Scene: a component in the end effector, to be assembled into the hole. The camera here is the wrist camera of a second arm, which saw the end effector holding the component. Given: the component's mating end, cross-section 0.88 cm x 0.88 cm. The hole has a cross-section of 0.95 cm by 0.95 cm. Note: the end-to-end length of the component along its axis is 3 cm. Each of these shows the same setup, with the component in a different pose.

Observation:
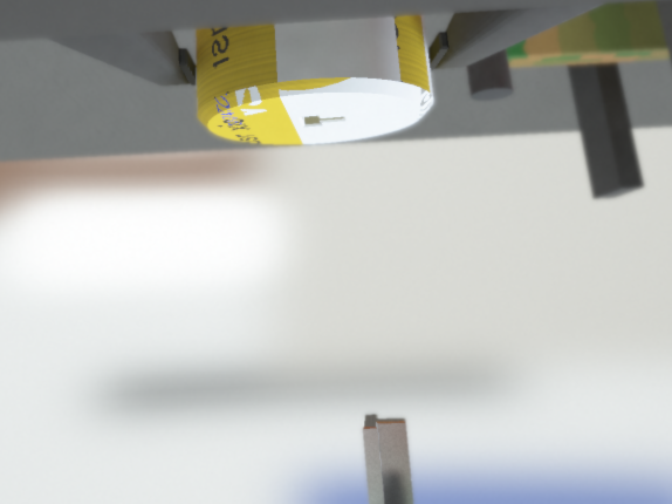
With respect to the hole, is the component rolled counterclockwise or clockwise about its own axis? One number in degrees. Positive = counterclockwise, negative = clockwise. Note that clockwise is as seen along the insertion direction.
1.6
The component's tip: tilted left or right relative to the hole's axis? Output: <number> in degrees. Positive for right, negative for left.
-0.4
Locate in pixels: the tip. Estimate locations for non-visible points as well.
(384, 419)

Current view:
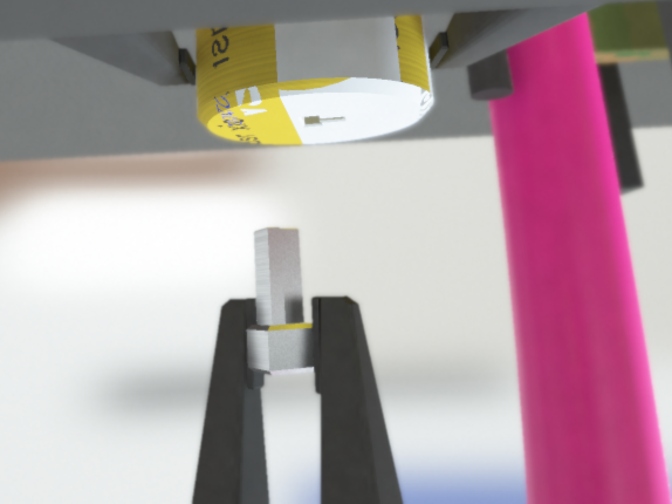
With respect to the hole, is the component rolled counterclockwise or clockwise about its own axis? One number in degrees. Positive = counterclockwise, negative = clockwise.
-30.4
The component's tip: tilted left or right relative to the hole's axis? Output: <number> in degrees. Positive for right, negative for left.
0.0
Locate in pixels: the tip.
(278, 228)

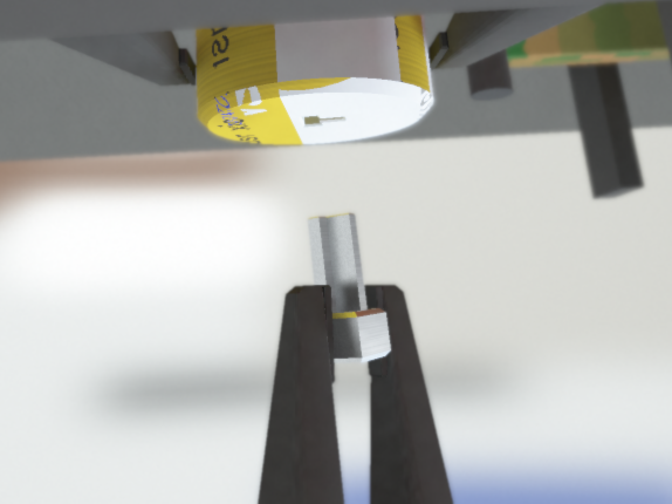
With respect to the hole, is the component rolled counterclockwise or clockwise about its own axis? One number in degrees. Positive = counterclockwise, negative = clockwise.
28.2
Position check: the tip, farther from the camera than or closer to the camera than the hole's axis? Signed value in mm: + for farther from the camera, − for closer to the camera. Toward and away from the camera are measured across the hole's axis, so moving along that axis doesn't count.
-3
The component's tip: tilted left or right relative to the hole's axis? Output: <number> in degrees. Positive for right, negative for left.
-2.4
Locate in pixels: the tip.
(334, 215)

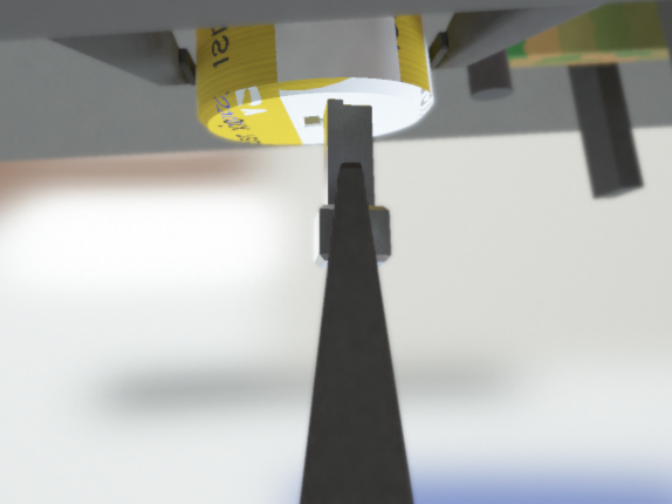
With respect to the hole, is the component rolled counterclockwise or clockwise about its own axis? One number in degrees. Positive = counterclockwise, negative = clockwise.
-8.8
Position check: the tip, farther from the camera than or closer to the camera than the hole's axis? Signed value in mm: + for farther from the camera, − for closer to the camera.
-28
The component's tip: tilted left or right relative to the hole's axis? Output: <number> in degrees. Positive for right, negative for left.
3.5
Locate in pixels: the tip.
(348, 106)
